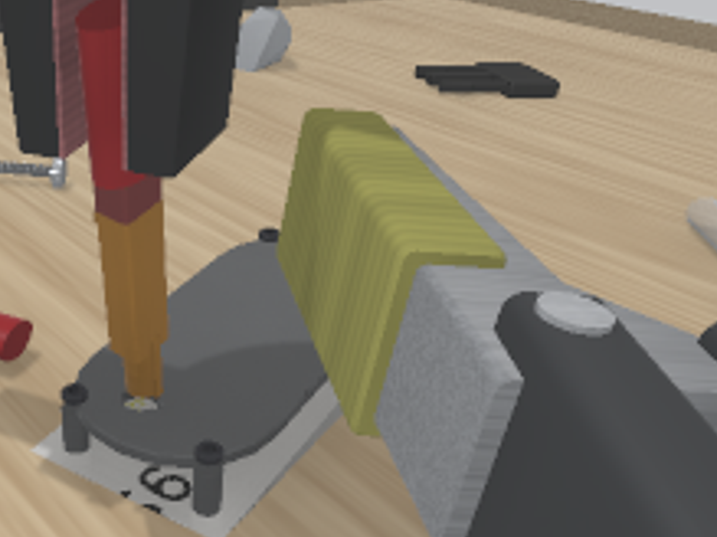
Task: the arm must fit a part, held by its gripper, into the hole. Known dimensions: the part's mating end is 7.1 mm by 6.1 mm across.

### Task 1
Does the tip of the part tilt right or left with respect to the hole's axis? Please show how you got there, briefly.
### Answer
Tip at (142, 386)
50 mm back along its center line: (125, 147)
If it were straight, that would be at (142, 115)
The difference has a component of 16.9 px left
At about 6.91 px/mm, that's 16.9 / 6.91 = 2.4 mm
Its tail end leans asin(2.4 / 50) = 3° that way, so its tip points right
=> Right
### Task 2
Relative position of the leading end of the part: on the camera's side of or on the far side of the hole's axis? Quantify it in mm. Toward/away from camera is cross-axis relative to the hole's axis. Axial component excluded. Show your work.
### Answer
Tip at (142, 386), hole at (140, 397)
Gap along the axis ≈ 1.6 mm
Pushed straight in, it lands at (142, 393)
Its miss has a component of 4.4 px away from the camera
Scale that way ≈ 3.43 px/mm
Offset = 4.4 / 3.43 = 1.3 mm
=> 1.3 mm to the far side
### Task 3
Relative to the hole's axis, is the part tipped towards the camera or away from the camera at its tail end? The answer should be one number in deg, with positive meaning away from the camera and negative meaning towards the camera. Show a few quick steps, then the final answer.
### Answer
If it were straight, the part would be seen about 53° from end-on
It's seen about 42° from end-on
Its tail end leans 53 - 42 = 11° towards the camera, so its tip points away from the camera
=> -11
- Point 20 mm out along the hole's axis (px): (140, 301)
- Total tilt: 12°
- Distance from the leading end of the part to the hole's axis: 1.3 mm
